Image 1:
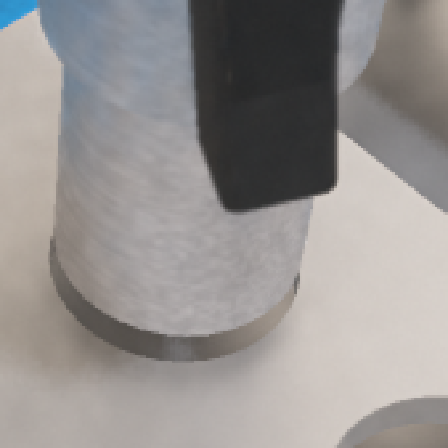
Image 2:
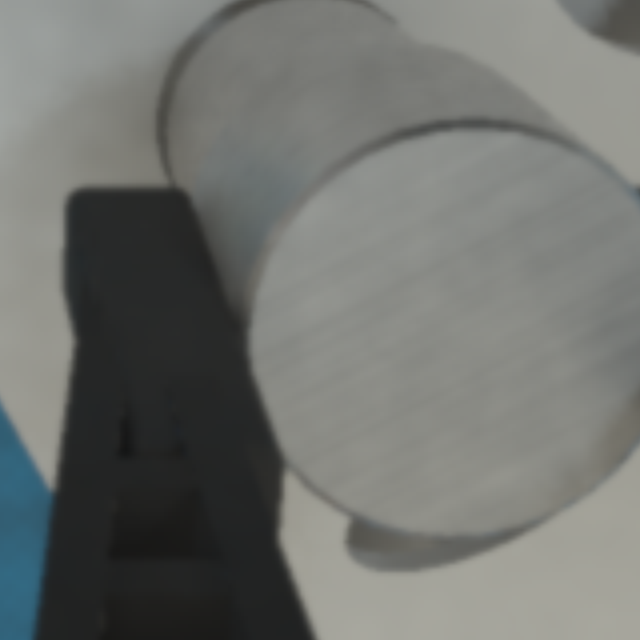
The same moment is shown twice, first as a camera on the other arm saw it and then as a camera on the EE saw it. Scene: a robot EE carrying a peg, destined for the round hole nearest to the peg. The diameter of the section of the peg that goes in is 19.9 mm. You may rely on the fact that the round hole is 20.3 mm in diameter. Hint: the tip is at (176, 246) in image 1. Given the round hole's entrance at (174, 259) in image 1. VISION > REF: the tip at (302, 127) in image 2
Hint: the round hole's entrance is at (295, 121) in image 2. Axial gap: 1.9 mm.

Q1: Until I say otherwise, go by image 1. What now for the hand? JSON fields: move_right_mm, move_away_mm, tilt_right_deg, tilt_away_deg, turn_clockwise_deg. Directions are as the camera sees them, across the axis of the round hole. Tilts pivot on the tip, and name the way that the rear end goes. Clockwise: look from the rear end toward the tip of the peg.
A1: {"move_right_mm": -0.1, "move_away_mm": 0.2, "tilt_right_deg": 0, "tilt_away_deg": 0, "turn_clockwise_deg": 0}
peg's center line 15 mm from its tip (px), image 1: (193, 119)
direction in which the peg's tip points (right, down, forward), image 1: [-0.02, 0.67, 0.74]
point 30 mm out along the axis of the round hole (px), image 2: (385, 237)
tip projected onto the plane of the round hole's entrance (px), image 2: (297, 121)
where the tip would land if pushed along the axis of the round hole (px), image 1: (175, 261)
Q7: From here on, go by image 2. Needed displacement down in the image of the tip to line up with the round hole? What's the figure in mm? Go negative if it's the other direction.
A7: 0
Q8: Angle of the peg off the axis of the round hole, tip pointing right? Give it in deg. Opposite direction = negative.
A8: 0
